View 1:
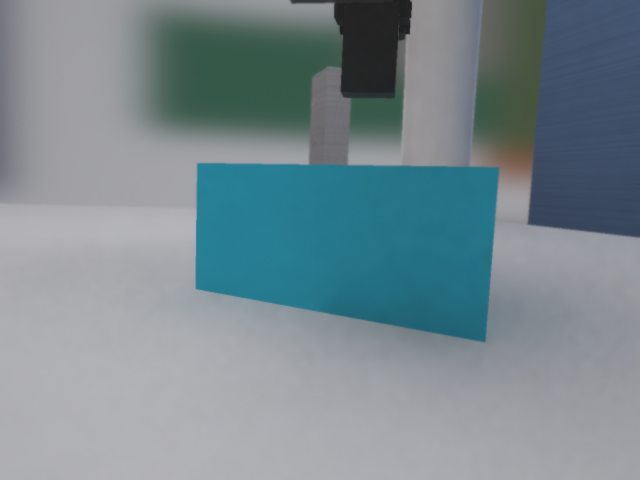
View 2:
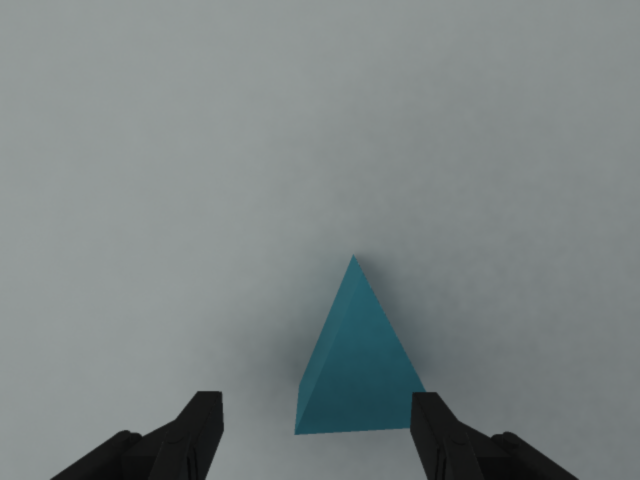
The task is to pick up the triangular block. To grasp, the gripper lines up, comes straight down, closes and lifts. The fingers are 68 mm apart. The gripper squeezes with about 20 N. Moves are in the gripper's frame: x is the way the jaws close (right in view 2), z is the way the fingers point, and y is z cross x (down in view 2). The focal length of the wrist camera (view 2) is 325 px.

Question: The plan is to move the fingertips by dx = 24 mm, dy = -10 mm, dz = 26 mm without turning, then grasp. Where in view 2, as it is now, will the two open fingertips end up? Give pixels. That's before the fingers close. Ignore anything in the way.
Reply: [293, 348] and [449, 349]

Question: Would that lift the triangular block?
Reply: Yes

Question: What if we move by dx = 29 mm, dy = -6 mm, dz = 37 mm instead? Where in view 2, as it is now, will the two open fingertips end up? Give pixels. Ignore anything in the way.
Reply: [306, 345] and [449, 346]

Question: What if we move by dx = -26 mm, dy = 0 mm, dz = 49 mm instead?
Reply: [200, 343] and [333, 344]

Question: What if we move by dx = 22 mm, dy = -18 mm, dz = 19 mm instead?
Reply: [288, 339] and [454, 340]
